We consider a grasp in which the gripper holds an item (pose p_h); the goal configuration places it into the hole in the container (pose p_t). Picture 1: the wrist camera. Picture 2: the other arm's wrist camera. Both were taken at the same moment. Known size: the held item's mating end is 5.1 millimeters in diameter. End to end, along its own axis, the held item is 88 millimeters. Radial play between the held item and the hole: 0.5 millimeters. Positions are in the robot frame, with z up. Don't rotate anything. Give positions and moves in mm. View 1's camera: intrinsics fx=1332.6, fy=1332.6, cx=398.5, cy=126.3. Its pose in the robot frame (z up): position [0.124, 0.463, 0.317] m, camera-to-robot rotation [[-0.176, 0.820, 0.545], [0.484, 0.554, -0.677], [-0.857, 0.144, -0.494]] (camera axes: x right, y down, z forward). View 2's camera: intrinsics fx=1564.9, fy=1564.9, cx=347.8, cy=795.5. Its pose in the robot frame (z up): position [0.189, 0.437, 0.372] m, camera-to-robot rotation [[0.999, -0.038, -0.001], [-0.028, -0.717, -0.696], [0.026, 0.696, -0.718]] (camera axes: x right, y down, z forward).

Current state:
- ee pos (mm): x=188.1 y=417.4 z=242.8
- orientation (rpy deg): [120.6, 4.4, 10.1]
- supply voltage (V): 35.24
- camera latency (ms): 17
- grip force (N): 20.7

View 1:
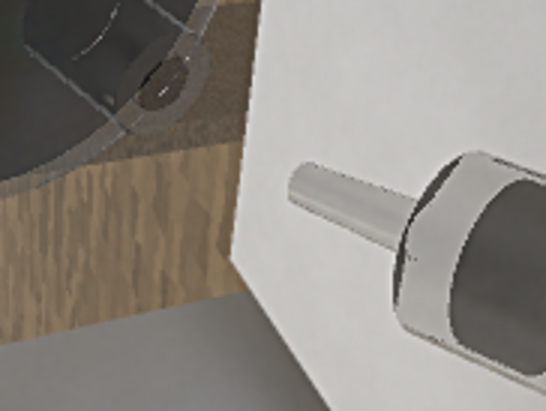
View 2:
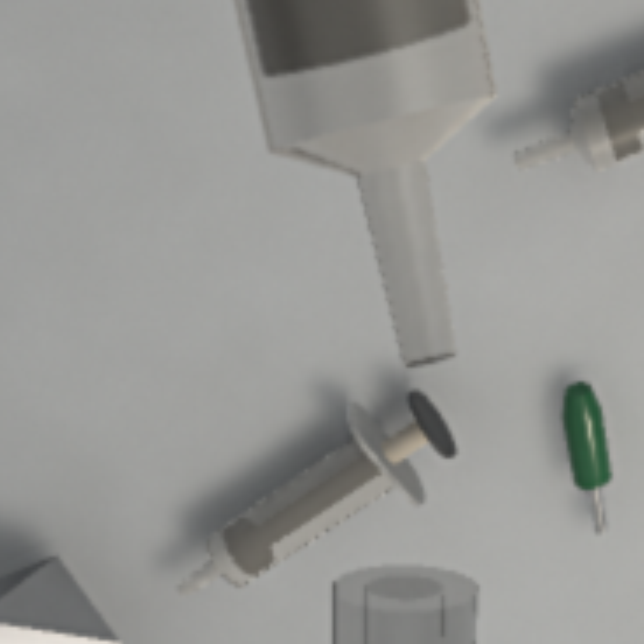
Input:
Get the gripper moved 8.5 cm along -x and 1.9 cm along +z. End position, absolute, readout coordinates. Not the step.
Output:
x=103.1 y=417.4 z=261.8
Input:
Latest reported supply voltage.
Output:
35.24 V
